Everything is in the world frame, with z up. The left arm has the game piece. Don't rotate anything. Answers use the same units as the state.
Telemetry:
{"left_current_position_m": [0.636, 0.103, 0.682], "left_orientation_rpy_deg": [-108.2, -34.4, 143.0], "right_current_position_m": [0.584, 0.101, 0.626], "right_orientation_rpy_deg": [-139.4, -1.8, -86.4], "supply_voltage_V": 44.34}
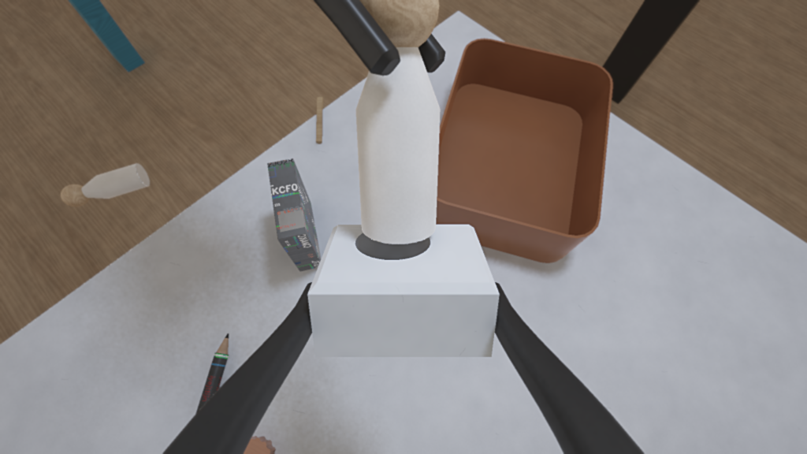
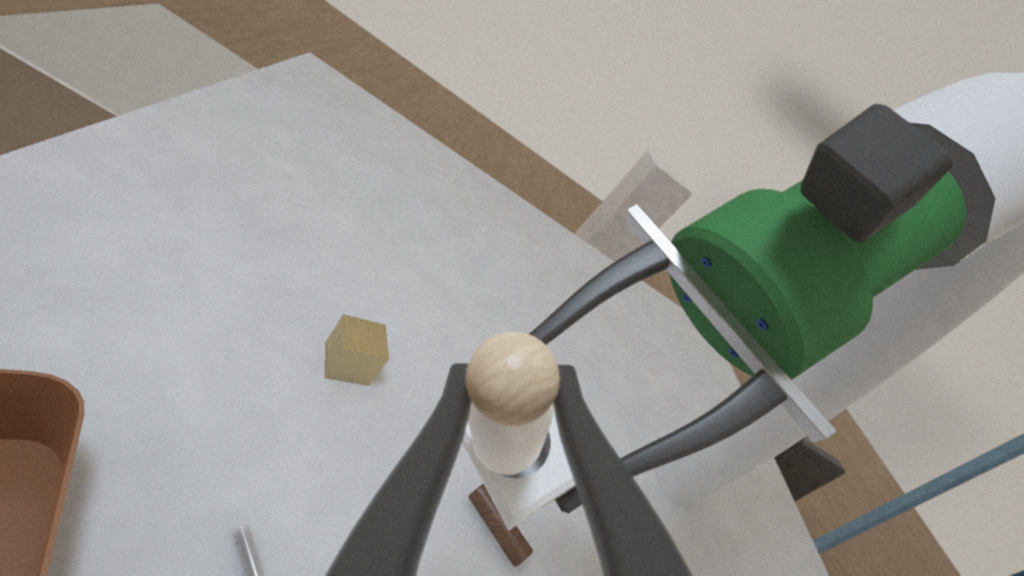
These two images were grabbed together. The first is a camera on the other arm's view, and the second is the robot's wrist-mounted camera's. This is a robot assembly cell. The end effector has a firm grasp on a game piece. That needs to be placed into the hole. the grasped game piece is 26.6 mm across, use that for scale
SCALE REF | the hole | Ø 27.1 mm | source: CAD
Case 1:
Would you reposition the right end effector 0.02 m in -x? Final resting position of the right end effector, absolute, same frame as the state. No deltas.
[0.564, 0.101, 0.626]

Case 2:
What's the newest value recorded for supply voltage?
44.34 V
